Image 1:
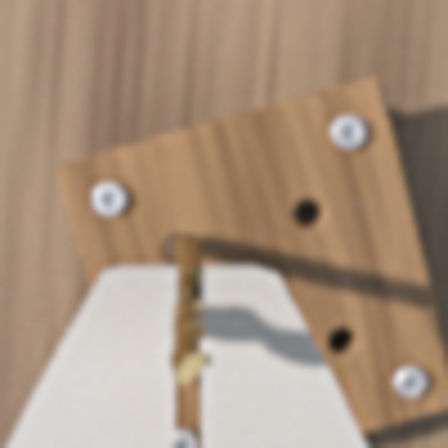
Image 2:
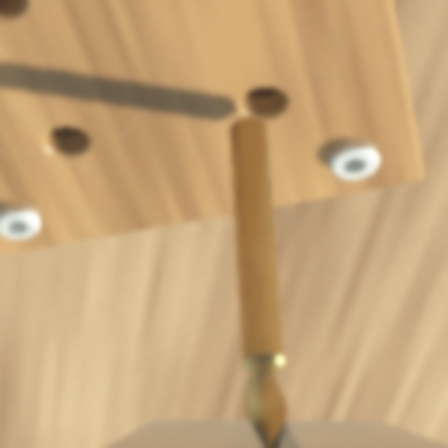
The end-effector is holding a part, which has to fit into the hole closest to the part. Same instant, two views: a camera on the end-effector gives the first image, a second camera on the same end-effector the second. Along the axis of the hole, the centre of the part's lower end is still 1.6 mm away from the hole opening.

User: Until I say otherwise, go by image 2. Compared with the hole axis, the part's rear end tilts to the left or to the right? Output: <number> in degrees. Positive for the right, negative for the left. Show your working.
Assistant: Leading end at (247, 127)
20 mm back along its center line: (261, 326)
If it were straight, that would be at (263, 326)
The difference has a component of 2.2 px to the left
At about 13.47 px/mm, that's 2.2 / 13.47 = 0.2 mm
Its rear end leans asin(0.2 / 20) = 1° that way, so its leading end points to the right
So: -1
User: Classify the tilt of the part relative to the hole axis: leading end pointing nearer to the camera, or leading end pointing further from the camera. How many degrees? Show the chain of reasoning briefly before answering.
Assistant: Leading end at (247, 127)
20 mm back along its center line: (261, 326)
If it were straight, that would be at (263, 326)
The difference has a component of 0.0 px nearer to the camera
At about 7.48 px/mm, that's 0.0 / 7.48 = 0.0 mm
Its rear end leans asin(0.0 / 20) = 0° that way
So: 0°
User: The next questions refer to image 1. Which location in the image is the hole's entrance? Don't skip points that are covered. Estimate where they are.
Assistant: (176, 250)
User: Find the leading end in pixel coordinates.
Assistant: (187, 244)
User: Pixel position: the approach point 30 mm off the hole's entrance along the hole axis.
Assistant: (172, 306)
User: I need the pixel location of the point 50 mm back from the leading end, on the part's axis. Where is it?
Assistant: (191, 357)
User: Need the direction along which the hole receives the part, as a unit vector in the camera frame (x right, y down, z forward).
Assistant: [0.01, -0.20, 0.98]
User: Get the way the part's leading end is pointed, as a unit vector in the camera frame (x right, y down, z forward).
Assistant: [0.00, -0.20, 0.98]
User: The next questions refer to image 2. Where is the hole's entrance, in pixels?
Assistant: (263, 103)
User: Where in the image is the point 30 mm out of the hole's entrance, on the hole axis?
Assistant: (290, 415)
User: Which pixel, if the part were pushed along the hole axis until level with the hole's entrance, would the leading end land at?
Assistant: (246, 112)
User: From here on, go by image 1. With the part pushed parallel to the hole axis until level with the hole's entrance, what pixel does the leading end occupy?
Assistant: (187, 242)
